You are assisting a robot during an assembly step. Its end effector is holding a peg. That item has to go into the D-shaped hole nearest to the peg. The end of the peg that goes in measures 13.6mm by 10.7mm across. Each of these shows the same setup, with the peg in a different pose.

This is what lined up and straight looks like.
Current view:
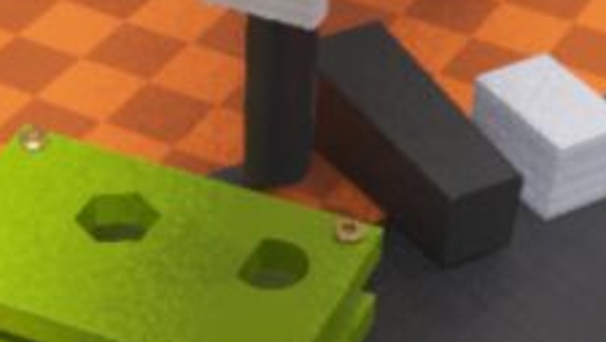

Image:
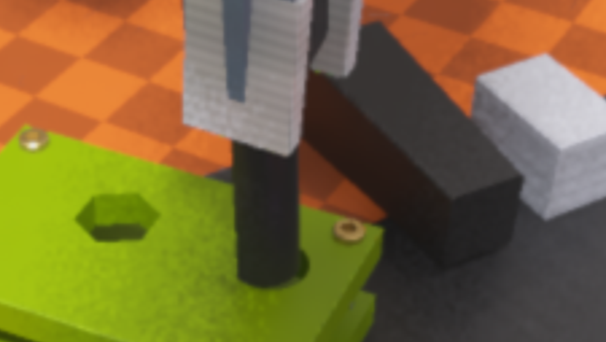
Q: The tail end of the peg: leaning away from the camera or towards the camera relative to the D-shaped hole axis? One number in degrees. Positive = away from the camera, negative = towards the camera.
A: 1

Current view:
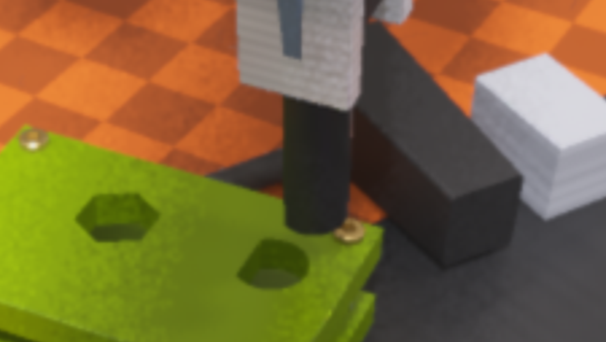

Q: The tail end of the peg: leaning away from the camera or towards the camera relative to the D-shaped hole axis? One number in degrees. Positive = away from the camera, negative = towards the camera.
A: -5

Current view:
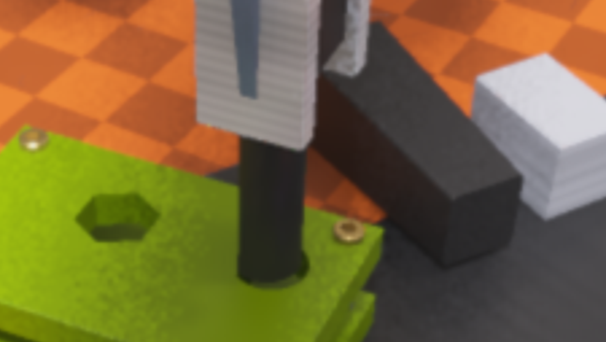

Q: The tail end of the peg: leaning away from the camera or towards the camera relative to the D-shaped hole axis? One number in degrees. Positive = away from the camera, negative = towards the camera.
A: 0

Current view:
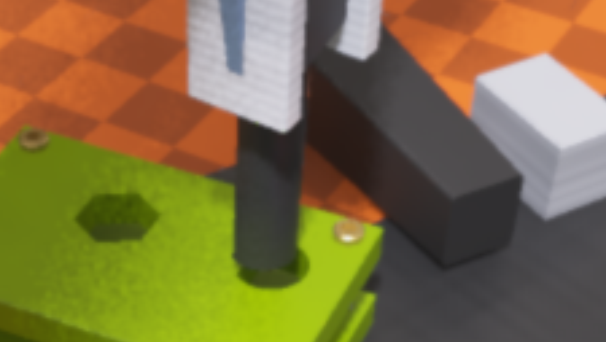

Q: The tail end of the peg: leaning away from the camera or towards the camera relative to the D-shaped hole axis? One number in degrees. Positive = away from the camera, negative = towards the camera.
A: 3

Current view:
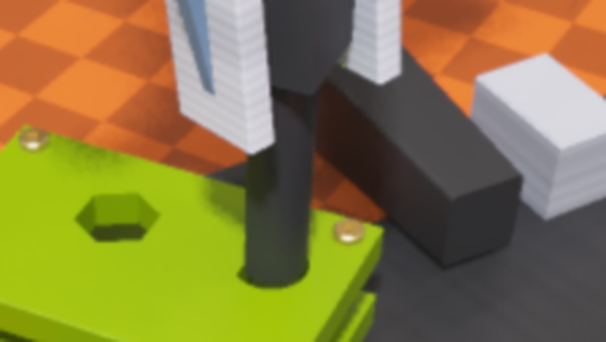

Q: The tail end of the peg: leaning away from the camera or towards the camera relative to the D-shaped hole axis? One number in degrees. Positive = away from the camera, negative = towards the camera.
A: 0

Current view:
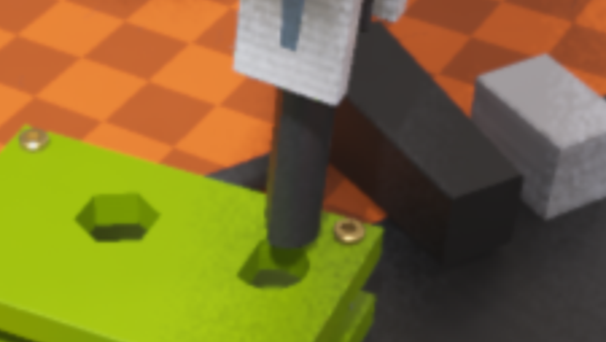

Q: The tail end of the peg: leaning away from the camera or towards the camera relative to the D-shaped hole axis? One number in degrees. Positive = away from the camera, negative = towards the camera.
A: 8
